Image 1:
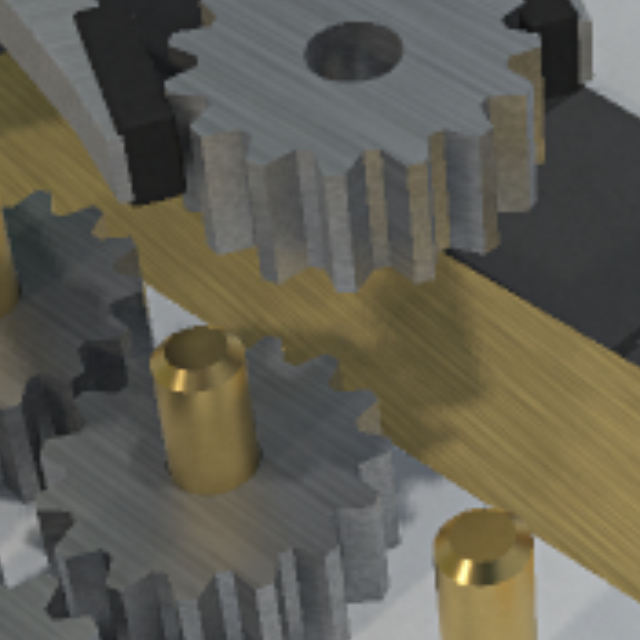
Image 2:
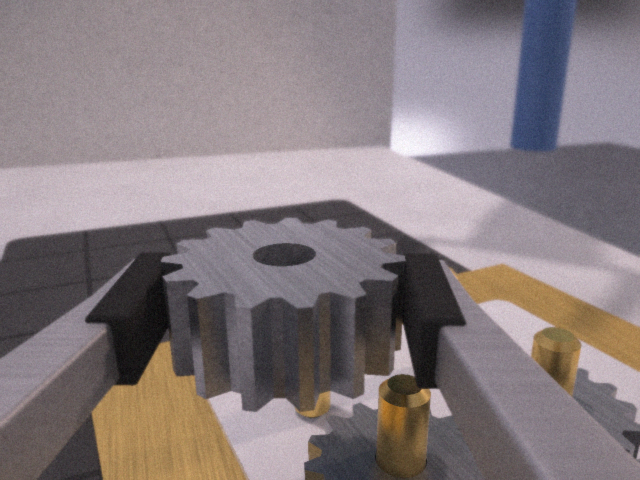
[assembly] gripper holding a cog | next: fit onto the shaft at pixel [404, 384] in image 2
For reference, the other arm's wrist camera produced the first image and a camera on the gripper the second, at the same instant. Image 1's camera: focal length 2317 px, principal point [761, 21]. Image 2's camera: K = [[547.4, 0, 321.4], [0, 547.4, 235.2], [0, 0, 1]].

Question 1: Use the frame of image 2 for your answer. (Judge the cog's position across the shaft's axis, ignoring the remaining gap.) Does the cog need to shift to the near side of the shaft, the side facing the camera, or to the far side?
far

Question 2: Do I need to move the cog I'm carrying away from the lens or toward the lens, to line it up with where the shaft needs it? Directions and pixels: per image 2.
I need to move it away from the lens.

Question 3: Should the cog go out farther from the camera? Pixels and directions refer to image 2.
Yes

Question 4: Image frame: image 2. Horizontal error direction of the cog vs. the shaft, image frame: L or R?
L

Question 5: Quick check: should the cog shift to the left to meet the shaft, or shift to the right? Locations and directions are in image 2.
It should shift to the right.
